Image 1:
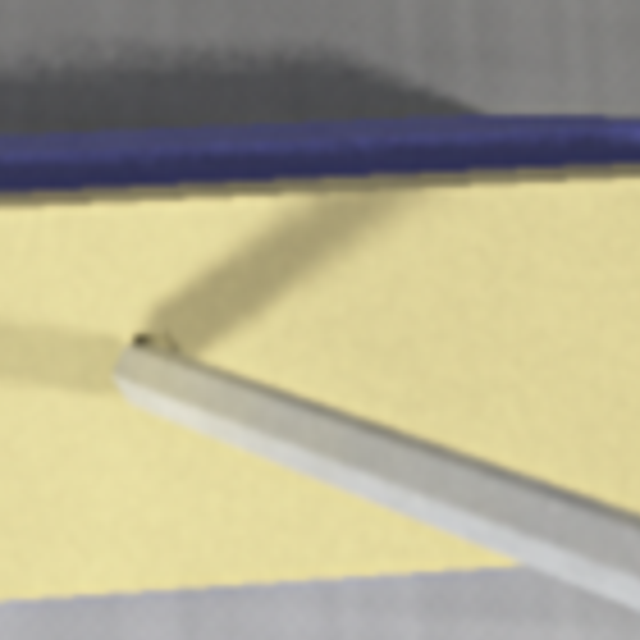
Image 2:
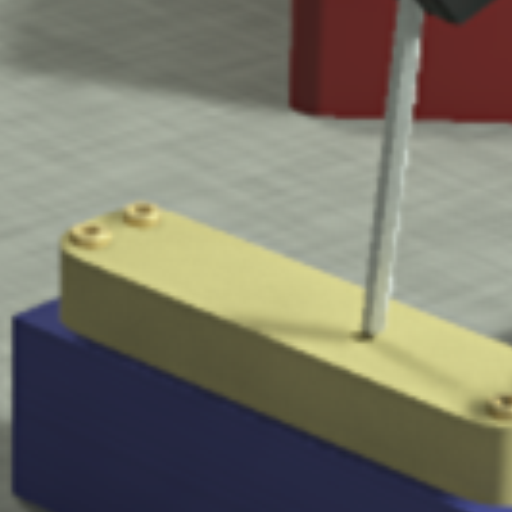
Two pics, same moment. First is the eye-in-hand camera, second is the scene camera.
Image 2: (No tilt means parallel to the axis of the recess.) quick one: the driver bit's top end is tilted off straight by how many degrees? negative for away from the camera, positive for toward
-2.3°
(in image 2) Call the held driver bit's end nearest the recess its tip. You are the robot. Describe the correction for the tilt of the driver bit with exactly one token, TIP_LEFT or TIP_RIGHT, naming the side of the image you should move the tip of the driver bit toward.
TIP_RIGHT
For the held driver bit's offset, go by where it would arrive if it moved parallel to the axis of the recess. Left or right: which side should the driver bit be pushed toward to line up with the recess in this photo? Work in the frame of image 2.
left
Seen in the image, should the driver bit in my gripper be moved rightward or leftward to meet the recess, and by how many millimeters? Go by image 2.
Leftward, 2 mm
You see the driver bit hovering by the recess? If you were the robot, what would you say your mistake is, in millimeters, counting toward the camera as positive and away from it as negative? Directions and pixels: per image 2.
+1 mm
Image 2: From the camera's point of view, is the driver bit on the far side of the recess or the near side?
The near side
